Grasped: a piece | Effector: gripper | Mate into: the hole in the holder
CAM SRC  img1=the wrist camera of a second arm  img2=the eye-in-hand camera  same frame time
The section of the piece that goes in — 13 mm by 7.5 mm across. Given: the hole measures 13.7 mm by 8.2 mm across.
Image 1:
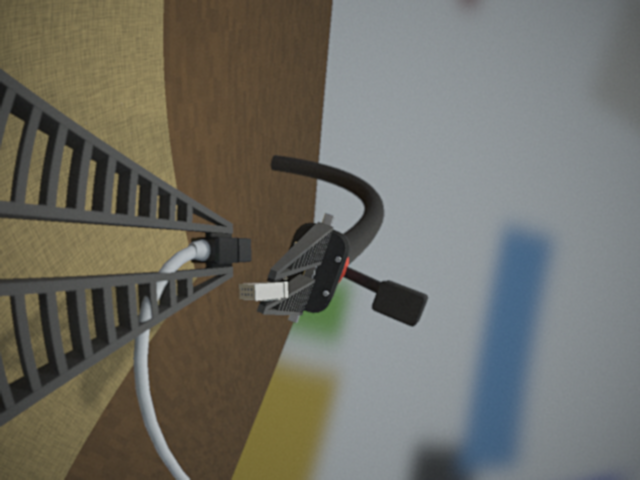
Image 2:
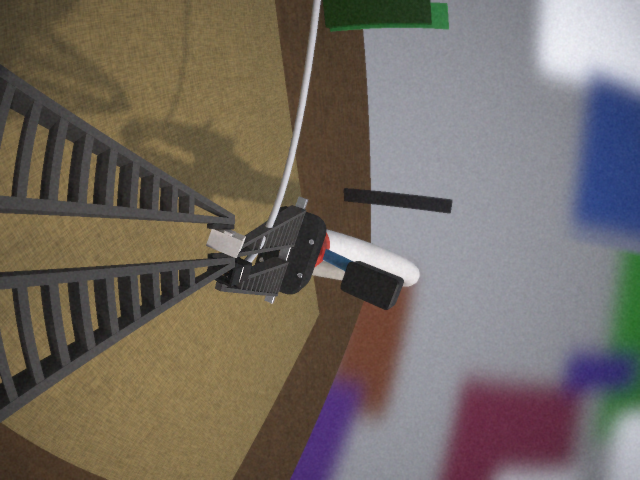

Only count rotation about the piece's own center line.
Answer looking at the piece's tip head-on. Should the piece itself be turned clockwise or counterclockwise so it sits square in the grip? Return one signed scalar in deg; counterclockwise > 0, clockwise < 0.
-22

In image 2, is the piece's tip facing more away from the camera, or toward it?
Away

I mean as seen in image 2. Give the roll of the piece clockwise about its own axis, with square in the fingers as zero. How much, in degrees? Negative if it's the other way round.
22

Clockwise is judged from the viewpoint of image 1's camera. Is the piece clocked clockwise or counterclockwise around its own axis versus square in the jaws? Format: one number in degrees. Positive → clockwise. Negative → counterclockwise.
-22
